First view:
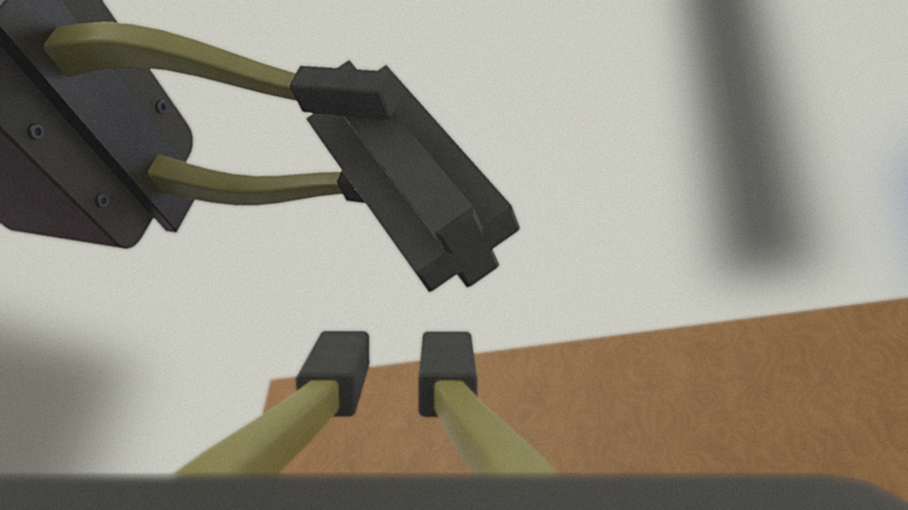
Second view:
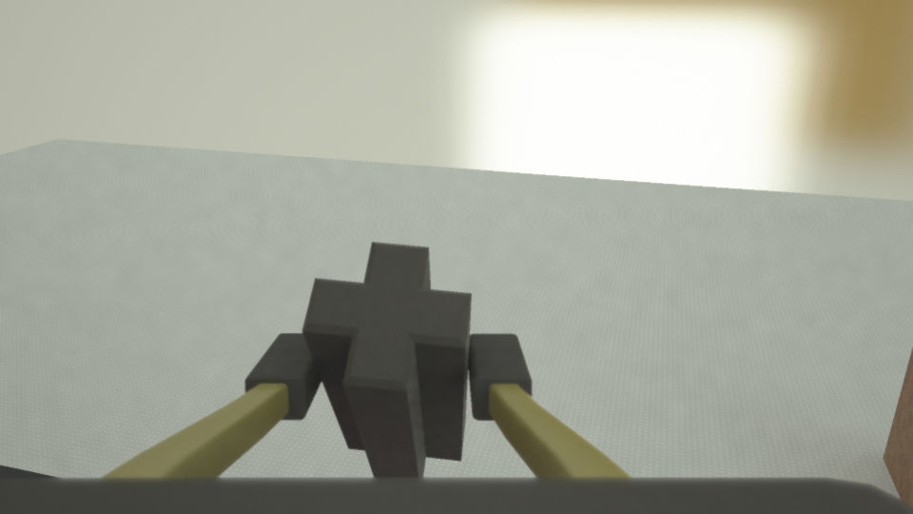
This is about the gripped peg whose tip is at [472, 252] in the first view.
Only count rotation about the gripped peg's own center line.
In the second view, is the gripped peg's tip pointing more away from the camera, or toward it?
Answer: away
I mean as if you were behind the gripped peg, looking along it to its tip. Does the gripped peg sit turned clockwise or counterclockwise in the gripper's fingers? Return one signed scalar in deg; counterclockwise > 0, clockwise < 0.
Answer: -6
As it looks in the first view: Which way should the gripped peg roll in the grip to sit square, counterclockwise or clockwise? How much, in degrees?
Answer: clockwise, 6°
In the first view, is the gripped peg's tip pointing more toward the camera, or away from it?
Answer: toward
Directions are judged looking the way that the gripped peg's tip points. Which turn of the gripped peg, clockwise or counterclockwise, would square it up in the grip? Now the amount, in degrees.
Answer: counterclockwise, 6°
